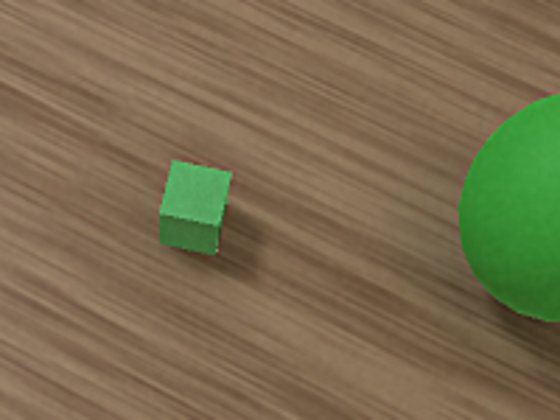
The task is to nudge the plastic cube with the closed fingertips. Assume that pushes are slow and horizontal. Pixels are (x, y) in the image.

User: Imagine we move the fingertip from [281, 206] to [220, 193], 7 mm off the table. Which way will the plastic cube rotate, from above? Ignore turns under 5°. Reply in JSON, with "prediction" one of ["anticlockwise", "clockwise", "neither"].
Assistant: {"prediction": "anticlockwise"}
